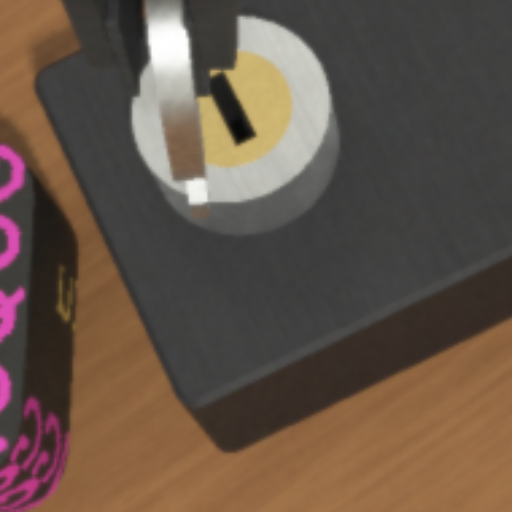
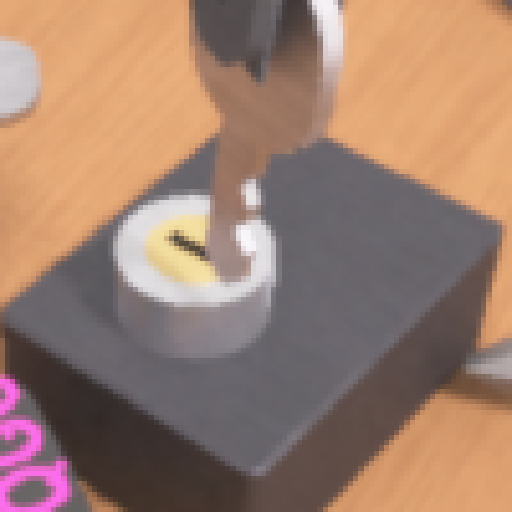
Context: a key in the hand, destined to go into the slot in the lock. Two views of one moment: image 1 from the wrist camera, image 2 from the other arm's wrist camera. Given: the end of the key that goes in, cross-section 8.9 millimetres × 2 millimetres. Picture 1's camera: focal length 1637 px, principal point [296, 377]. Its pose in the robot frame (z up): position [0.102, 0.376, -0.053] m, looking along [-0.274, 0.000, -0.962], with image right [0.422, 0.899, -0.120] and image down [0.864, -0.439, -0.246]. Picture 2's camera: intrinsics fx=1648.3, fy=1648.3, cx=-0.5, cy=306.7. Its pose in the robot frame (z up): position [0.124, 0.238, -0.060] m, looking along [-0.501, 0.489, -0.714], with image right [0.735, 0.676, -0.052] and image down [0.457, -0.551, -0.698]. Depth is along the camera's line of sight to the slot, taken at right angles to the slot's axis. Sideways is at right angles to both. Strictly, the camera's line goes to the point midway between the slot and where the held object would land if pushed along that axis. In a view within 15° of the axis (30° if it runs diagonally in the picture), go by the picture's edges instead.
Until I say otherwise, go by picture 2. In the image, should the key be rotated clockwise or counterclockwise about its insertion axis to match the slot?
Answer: counterclockwise
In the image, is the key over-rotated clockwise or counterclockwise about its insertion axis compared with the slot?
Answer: clockwise
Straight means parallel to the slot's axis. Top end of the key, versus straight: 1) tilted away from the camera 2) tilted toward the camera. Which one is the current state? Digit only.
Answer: 1
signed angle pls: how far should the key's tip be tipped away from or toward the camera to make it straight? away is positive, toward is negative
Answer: +6°
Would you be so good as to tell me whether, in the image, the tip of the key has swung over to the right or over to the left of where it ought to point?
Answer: It has swung 4° over to the left.
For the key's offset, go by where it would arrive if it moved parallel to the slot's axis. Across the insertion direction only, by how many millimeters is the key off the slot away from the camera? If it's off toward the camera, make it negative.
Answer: -12.9 mm
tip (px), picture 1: [199, 195]
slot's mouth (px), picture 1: [230, 108]
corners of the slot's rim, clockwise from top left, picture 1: [203, 80], [223, 70], [257, 136], [236, 146]
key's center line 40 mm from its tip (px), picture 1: [169, 16]
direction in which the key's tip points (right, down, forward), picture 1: [0.01, 0.30, 0.95]
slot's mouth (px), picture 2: [194, 248]
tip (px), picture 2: [225, 278]
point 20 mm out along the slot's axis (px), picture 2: [199, 146]
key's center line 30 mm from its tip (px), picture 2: [252, 99]
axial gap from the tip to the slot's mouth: 0.0068 m
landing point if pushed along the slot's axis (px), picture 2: [223, 312]
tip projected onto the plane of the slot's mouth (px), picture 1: [209, 216]
